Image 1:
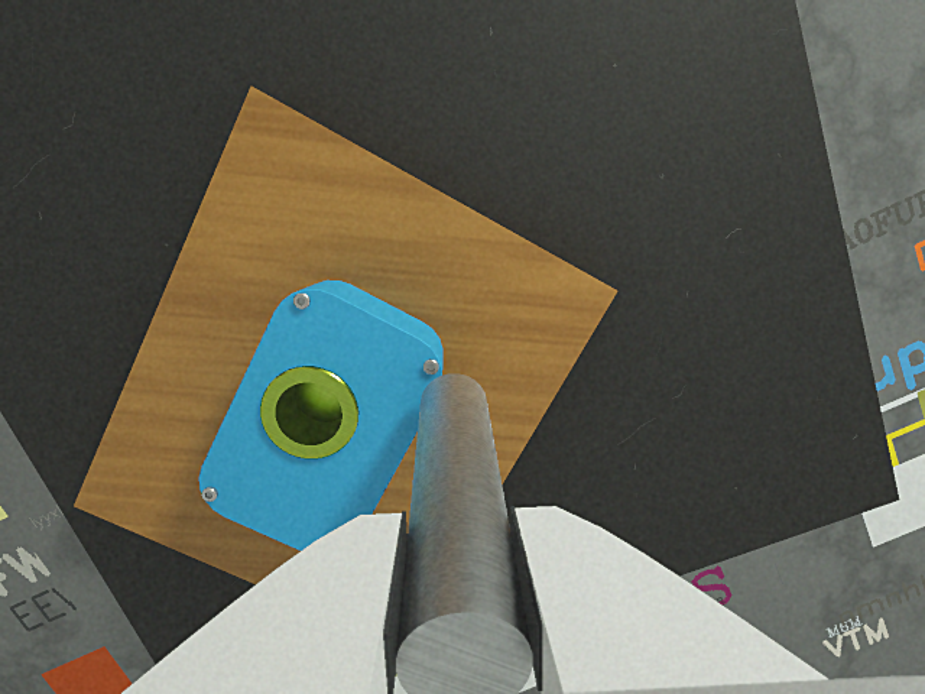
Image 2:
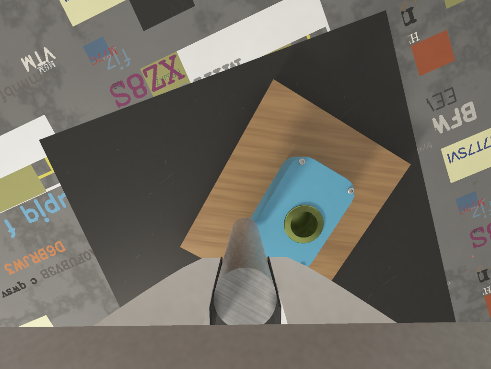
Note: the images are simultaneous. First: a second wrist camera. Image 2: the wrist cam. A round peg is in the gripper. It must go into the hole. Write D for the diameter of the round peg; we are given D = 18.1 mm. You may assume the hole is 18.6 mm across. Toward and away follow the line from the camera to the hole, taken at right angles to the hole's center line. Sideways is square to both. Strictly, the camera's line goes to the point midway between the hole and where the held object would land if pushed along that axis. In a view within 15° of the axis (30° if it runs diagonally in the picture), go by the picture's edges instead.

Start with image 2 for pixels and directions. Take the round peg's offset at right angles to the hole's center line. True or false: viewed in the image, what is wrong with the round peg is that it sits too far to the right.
False
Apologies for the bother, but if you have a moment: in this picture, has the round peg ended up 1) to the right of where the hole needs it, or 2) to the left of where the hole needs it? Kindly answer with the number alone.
2
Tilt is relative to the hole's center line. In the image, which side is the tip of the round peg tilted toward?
Left
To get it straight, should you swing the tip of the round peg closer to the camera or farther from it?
closer
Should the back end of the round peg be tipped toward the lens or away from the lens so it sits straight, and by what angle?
Away from the lens, 7°
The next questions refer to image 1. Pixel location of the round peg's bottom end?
(453, 404)
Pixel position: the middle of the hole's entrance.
(308, 414)
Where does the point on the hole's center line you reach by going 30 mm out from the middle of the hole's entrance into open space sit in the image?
(274, 460)
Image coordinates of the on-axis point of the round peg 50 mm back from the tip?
(458, 524)
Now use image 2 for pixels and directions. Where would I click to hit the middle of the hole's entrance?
(304, 224)
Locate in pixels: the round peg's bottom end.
(245, 231)
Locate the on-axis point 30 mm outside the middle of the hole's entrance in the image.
(320, 243)
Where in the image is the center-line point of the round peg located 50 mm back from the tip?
(245, 260)
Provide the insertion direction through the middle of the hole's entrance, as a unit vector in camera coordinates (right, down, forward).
[-0.01, -0.14, 0.99]
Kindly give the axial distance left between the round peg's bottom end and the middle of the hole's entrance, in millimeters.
4 mm
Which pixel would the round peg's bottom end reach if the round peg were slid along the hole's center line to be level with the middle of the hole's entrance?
(245, 229)
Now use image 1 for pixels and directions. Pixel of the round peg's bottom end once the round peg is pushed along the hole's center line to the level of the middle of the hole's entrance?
(453, 399)
